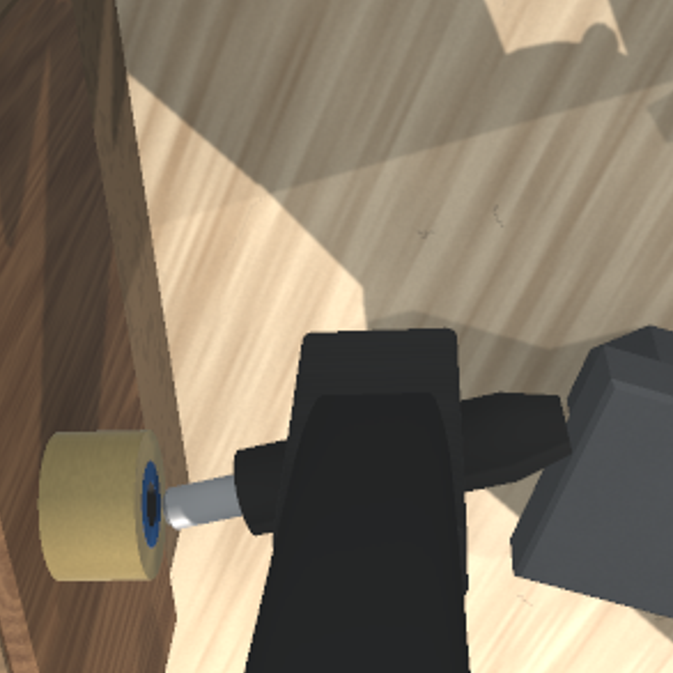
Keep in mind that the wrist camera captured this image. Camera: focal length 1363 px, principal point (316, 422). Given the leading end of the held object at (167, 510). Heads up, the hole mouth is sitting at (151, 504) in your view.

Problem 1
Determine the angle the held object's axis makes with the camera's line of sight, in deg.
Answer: 72°
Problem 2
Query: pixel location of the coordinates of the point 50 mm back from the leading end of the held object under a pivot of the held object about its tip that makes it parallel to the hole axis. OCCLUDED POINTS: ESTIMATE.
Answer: (558, 501)
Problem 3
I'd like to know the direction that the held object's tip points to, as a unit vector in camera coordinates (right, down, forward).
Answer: [-0.96, 0.21, 0.20]
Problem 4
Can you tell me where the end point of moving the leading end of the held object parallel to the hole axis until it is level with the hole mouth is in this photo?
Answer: (152, 510)
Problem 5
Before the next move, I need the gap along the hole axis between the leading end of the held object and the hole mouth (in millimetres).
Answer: 2.0 mm
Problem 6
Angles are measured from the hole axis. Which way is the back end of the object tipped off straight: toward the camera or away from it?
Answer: The back end is tipped toward the camera.
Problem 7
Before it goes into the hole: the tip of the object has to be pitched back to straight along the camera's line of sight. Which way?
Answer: Toward the lens
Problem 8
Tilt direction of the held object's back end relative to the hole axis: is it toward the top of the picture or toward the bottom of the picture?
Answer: up
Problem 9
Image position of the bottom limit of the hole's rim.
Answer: (151, 527)
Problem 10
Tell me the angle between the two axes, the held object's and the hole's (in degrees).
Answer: 13°
